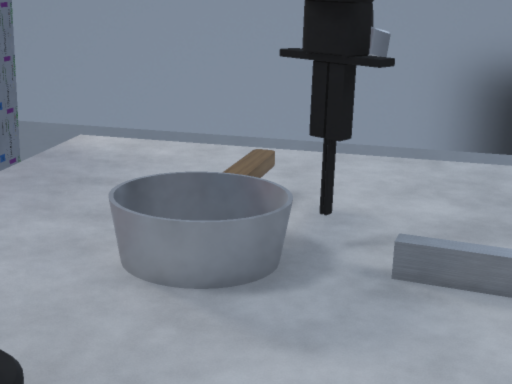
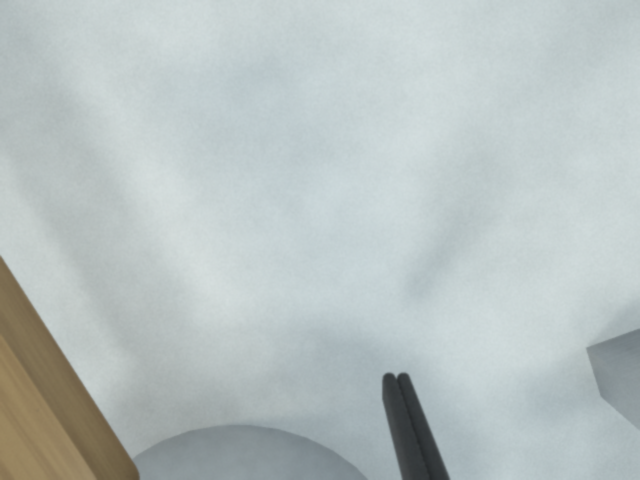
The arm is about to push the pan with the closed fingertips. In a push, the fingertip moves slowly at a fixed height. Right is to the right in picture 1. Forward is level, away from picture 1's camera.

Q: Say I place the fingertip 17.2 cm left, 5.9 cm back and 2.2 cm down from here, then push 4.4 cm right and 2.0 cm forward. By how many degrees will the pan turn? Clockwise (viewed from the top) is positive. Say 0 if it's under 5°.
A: 0
